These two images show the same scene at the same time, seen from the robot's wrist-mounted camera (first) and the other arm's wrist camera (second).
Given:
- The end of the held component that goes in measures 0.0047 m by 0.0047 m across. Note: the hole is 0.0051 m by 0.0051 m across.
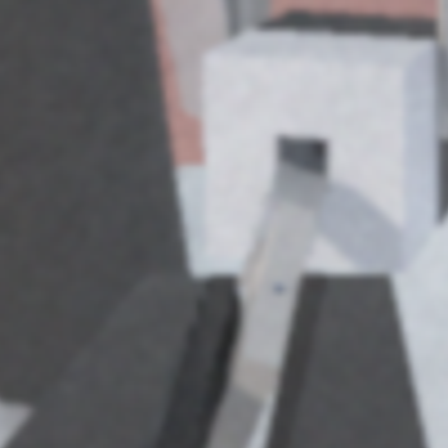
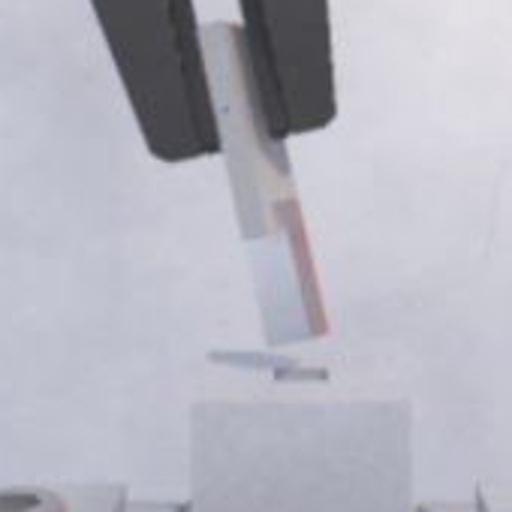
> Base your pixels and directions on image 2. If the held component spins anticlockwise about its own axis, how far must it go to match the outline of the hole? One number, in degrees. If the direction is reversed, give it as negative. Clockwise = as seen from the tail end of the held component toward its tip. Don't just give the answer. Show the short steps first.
Across its tip, its midline runs from (277, 346) to (320, 336)
Matched to the hole, that would run from (275, 347) to (322, 335)
So it's rolled about 23° clockwise
Final answer: +23
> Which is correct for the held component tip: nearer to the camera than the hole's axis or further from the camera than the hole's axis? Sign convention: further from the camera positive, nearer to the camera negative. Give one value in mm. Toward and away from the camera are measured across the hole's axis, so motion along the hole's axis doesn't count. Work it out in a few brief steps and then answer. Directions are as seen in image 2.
Image 2: tip at (298, 341), hole at (301, 374)
Image 1: tip at (294, 189), hole at (302, 163)
Let g be the gap along the axis, d the offset away from image 2's camera, and s the offset to the right in image 2
s ≈ -0.2 mm
In image 2 it looks 3.0 mm out along the axis: 0.97 g + 0.25 d = 3.0
In image 1 it looks 1.3 mm across the axis (down is positive): 0.75 d - 0.67 s = 1.3
Solving: g = 2.7 mm, d = 1.6 mm
Final answer: +1.6
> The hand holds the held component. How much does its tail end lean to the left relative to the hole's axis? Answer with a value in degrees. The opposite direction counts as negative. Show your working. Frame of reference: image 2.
Tip at (298, 341)
30 mm back along its center line: (231, 43)
If it were straight, that would be at (298, 28)
The difference has a component of 68.6 px to the left
At about 10.22 px/mm, that's 68.6 / 10.22 = 6.7 mm
Its tail end leans asin(6.7 / 30) = 13° that way, so its tip points to the right
Final answer: +13
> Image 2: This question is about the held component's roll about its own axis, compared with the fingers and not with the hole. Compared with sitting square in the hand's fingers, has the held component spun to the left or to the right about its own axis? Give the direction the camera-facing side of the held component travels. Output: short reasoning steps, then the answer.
Across its tip, its midline runs from (277, 346) to (320, 336)
Square in the fingers, that would run from (275, 347) to (322, 335)
So it's rolled about 23° to the left
Final answer: left
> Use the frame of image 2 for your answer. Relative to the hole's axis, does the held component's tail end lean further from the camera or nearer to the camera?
further
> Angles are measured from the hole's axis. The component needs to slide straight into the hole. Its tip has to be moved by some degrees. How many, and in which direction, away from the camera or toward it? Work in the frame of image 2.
11 degrees, away from the camera.
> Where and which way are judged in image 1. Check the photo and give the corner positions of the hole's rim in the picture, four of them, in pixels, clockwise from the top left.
(275, 134), (329, 138), (329, 193), (276, 188)
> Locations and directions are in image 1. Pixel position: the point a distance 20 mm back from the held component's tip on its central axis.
(263, 318)
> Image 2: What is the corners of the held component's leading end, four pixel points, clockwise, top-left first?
(267, 349), (287, 343), (329, 333), (311, 339)
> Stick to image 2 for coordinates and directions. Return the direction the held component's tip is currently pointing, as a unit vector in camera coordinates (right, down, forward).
[0.22, 0.96, -0.17]
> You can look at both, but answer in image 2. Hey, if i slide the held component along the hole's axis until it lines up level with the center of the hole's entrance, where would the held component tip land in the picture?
(298, 369)
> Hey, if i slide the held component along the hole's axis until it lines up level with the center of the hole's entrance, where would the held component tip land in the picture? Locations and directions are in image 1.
(305, 180)
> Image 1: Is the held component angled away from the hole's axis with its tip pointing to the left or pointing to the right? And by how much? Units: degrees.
13° left
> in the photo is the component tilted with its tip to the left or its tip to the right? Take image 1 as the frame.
left
